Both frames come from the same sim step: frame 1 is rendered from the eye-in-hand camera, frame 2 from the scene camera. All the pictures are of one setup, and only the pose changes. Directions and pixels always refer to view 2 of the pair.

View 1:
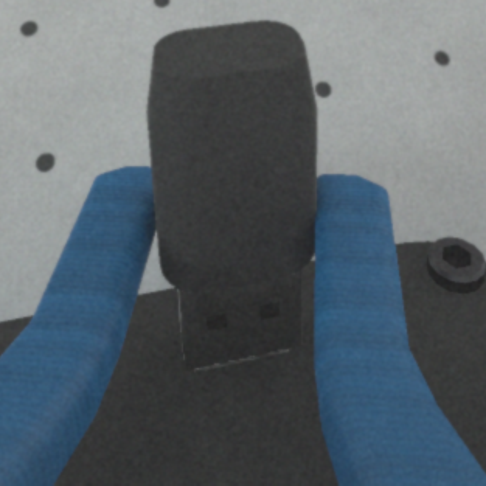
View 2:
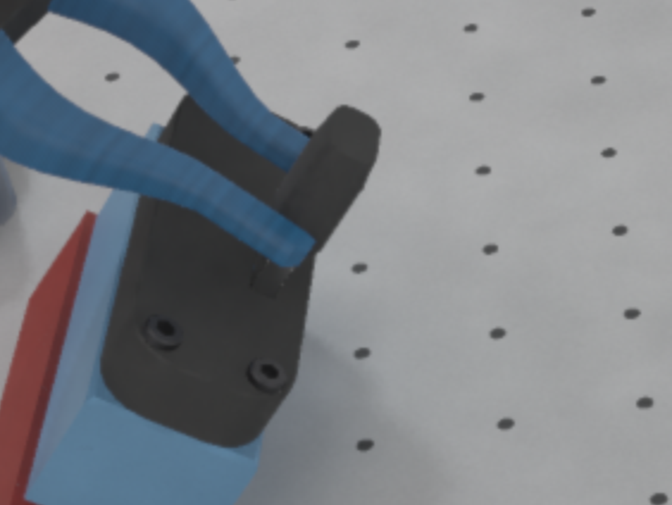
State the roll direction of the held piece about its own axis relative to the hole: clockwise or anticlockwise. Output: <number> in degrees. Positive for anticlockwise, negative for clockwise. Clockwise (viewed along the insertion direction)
0
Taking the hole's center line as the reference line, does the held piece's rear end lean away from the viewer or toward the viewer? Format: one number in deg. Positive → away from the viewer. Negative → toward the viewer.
0
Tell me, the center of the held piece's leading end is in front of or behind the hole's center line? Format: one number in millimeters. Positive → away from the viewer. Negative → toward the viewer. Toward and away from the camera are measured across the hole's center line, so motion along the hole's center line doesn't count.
-0.2

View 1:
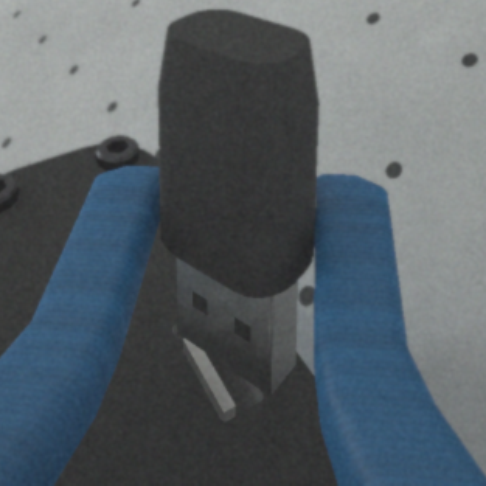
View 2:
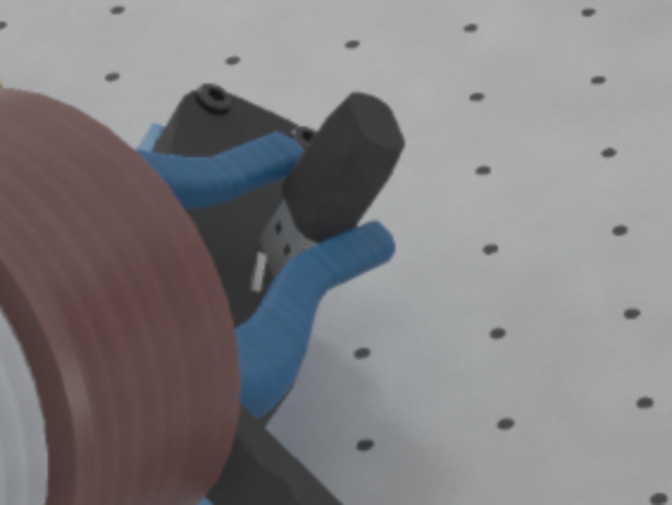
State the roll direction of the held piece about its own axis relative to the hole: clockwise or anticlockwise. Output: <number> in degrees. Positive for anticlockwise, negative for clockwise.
22
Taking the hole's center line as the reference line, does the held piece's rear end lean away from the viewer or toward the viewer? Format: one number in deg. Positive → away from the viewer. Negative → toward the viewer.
4
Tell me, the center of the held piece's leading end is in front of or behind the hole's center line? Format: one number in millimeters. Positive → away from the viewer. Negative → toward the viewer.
-3.5

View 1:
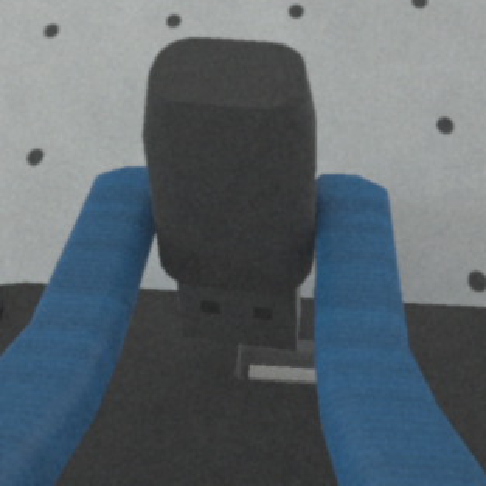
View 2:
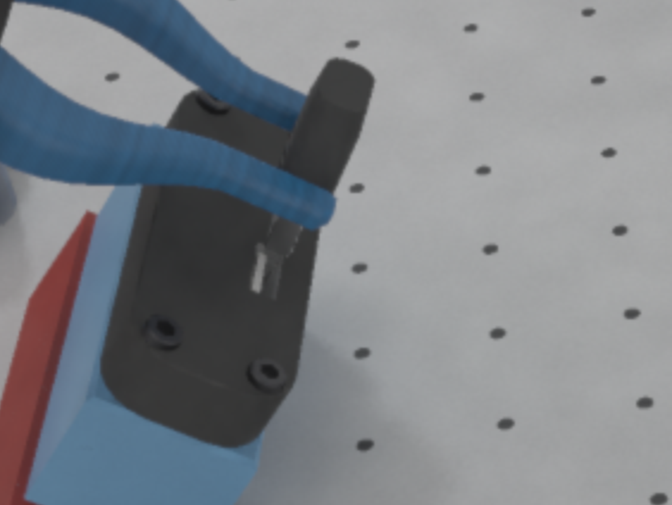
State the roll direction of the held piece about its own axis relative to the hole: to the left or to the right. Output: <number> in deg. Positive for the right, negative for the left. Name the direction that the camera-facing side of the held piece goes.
-4
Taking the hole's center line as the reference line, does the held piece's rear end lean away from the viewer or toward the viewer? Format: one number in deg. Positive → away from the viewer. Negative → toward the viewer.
-2
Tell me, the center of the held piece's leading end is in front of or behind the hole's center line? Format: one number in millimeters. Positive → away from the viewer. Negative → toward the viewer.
5.4

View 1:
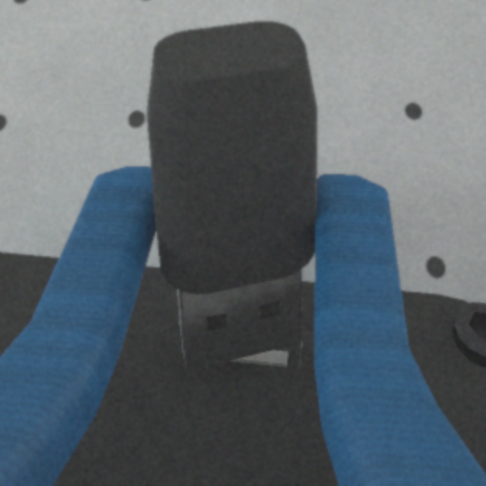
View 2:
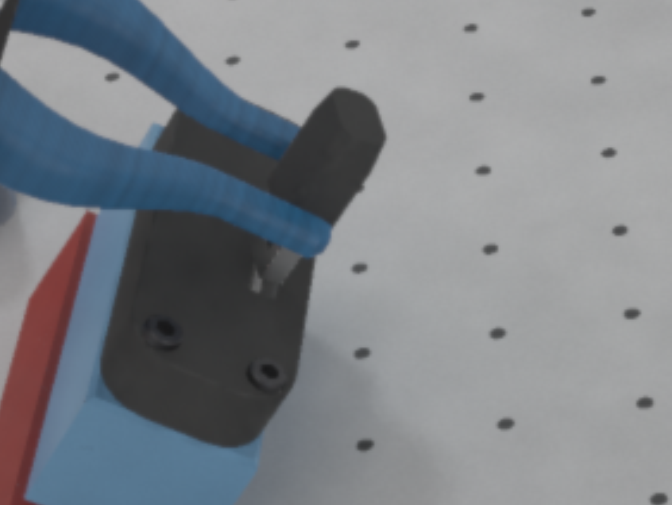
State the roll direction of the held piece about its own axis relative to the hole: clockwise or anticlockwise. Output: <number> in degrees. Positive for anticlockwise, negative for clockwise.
18
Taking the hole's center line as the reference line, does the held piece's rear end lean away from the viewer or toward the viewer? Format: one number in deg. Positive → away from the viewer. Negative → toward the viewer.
4

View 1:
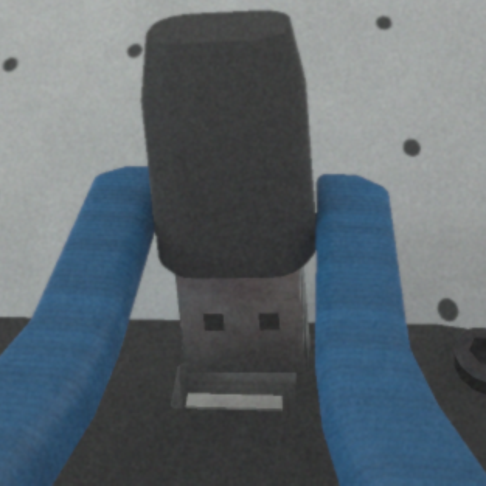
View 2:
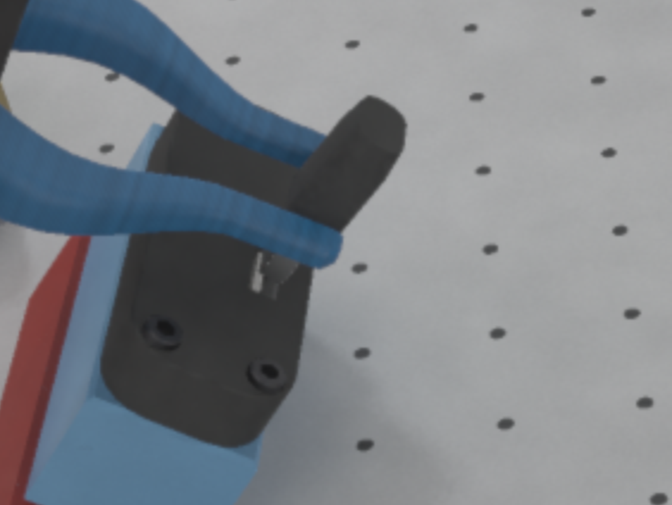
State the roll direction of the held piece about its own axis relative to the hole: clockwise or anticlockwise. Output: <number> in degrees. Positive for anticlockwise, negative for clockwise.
-1
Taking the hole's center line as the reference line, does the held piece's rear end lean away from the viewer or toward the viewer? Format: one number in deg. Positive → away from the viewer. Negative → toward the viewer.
4
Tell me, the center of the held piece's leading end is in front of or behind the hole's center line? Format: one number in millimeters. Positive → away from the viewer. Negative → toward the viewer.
-1.8
